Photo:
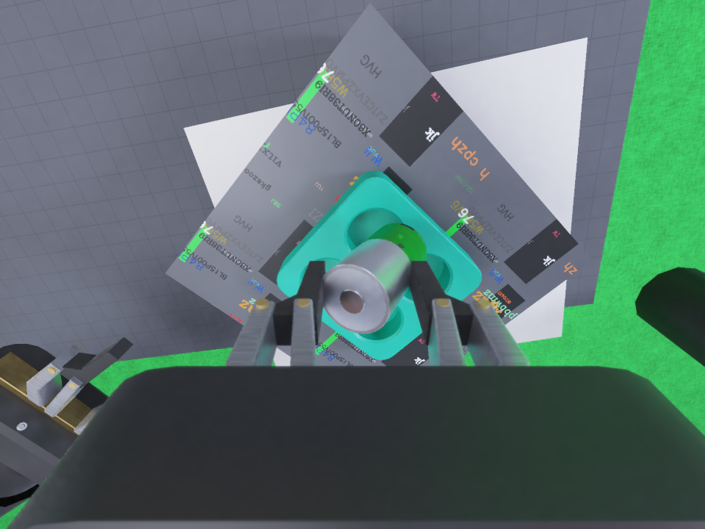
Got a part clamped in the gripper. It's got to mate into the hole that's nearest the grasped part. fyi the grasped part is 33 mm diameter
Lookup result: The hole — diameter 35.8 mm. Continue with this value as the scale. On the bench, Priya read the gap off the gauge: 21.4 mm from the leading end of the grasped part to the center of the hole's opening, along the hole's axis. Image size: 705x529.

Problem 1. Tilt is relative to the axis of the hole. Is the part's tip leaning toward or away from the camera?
It's leaning away from the camera.
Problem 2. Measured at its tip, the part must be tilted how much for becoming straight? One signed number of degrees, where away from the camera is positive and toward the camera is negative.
-8°
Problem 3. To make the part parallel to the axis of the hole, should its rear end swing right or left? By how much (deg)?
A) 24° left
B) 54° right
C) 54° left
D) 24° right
D
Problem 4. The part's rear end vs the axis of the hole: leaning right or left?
Left
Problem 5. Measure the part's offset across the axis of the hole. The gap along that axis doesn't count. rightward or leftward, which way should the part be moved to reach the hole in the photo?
leftward
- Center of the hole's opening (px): [375, 237]
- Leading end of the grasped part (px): [398, 250]
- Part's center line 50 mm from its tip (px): [363, 289]
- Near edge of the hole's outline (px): [368, 211]
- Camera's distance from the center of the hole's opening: 21.4 cm
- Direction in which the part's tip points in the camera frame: [0.43, -0.38, 0.82]
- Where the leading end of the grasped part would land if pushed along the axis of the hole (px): [394, 236]
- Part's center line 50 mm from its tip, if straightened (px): [412, 296]
